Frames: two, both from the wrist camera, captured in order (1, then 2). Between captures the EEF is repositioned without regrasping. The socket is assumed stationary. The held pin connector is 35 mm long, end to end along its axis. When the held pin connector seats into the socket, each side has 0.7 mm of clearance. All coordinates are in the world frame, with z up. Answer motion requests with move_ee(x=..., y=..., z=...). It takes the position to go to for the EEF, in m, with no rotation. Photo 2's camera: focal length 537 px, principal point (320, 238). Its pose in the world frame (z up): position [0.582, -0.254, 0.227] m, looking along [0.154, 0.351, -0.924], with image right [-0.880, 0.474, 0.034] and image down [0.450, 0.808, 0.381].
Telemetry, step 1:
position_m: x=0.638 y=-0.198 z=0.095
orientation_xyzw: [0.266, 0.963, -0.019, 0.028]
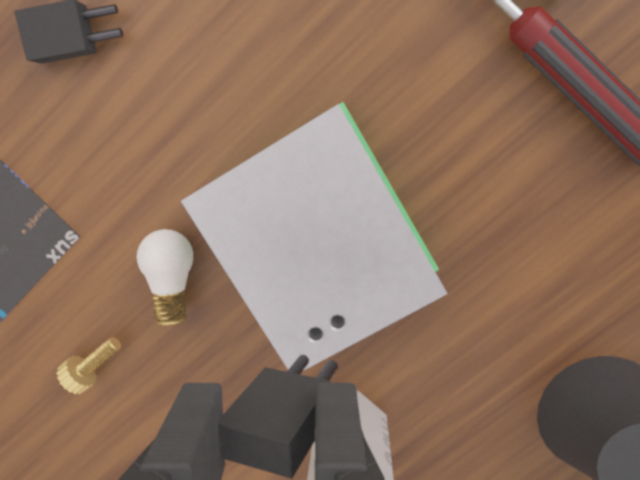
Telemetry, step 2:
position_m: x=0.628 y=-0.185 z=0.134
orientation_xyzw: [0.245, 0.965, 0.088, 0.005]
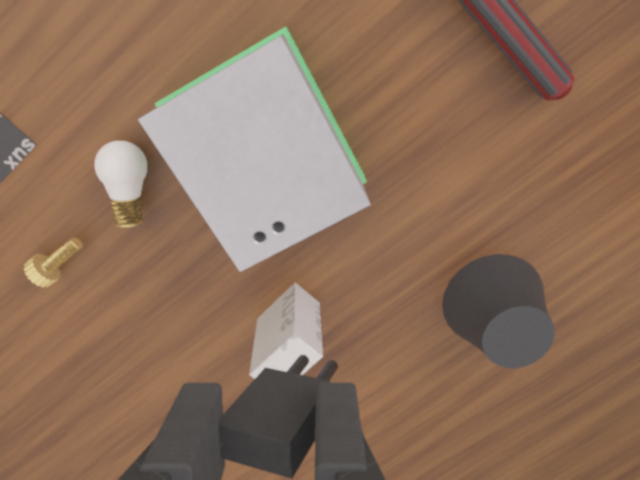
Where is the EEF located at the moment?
x=0.628 y=-0.185 z=0.134

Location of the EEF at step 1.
x=0.638 y=-0.198 z=0.095

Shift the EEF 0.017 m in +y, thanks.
move_ee(x=0.628, y=-0.168, z=0.134)
